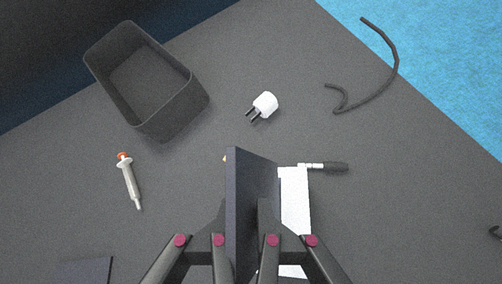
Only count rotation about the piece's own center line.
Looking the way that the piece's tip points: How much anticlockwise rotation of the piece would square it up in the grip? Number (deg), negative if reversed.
-0.6
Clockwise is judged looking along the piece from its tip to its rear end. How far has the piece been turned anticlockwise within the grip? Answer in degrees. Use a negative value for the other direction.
-0.6
